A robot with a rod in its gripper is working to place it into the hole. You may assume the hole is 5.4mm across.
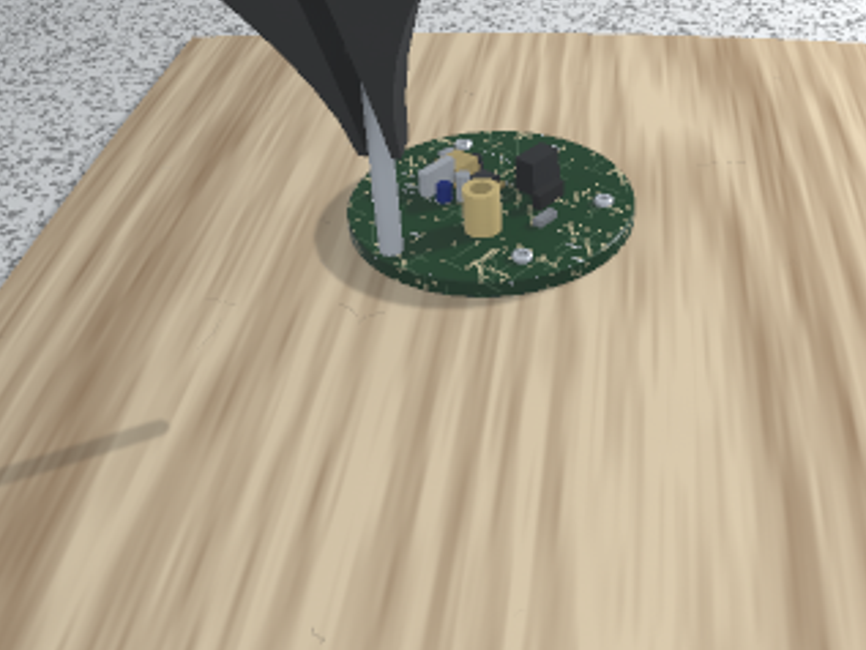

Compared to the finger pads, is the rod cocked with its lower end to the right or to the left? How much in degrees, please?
0°
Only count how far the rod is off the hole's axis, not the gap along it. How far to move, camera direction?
38 mm away from the camera.
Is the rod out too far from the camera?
No
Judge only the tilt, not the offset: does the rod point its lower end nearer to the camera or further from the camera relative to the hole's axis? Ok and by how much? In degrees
0°
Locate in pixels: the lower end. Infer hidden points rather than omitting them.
(391, 249)
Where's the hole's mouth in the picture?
(480, 188)
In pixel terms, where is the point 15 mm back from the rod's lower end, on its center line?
(384, 184)
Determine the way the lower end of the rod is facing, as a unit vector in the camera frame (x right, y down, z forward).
[0.05, 0.81, 0.58]
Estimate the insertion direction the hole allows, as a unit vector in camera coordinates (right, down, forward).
[0.05, 0.81, 0.59]
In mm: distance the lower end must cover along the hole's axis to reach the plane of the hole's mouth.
10 mm
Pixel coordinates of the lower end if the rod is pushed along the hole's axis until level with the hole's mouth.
(395, 290)
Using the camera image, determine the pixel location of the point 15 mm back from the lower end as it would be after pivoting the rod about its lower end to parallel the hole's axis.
(384, 184)
